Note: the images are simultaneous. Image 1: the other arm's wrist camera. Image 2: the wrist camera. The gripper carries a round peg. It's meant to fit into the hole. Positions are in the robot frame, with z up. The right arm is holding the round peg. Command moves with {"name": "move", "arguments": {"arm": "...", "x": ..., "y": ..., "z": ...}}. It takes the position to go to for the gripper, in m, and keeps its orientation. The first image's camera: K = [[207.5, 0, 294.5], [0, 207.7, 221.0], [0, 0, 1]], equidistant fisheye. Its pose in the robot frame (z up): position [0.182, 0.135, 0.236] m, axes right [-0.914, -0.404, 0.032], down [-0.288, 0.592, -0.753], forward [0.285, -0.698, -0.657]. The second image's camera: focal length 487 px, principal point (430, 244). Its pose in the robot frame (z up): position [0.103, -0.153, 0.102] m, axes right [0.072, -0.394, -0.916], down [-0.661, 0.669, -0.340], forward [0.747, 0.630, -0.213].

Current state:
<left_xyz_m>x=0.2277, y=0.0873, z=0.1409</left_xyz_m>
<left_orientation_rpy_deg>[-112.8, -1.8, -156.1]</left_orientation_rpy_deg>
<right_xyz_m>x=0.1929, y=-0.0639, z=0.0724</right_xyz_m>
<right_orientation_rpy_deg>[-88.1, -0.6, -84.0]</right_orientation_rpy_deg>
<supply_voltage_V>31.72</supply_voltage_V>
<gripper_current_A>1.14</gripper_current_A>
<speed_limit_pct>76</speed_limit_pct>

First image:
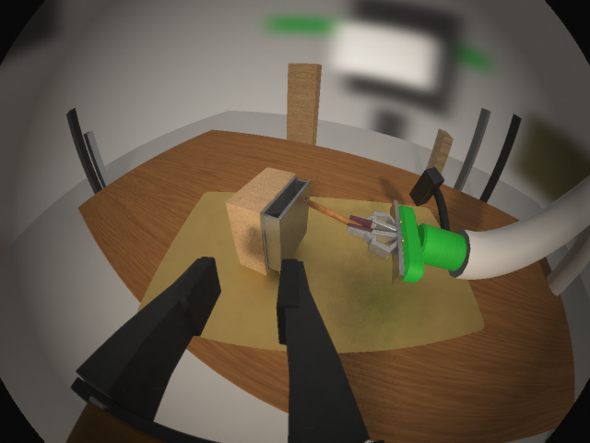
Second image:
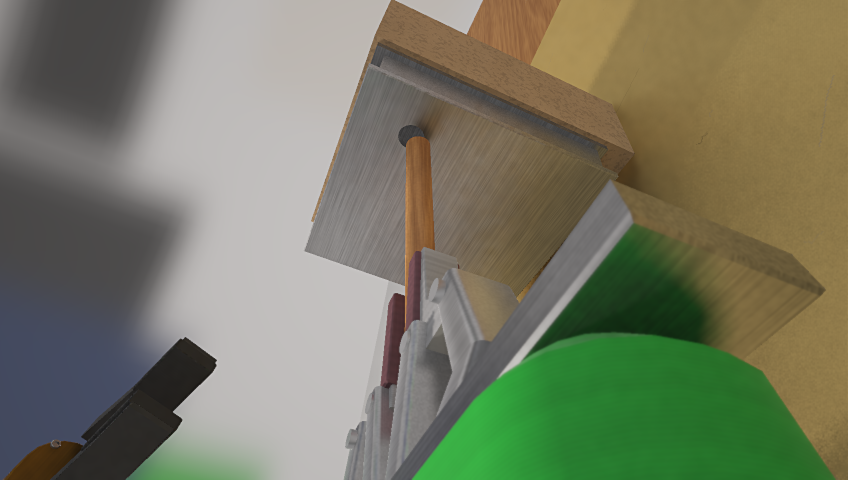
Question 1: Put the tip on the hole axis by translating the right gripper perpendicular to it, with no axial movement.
{"name": "move", "arguments": {"arm": "right", "x": 0.1929, "y": -0.0638, "z": 0.0753}}
